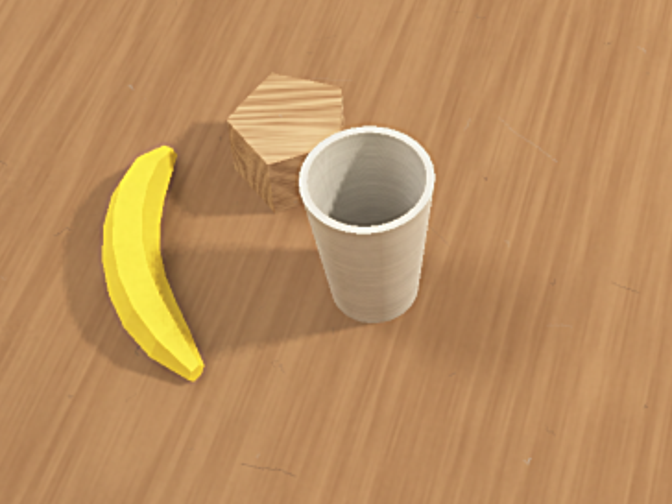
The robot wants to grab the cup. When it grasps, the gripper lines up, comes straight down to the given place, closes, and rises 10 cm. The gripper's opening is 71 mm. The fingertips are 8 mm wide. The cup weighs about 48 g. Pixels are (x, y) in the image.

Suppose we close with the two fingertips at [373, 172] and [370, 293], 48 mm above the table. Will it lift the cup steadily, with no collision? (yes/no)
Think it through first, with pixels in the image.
Way in: clear.
The fingers overlap it by 40 mm from their tips.
Width at the pads: 59 mm
Once gripped, the pads press on it head-on.
Weight: about 48 g
Center of mass: [371, 236], 1 mm horizontally from the middle of where it's gripped
The pads can hold that.
Answer: yes
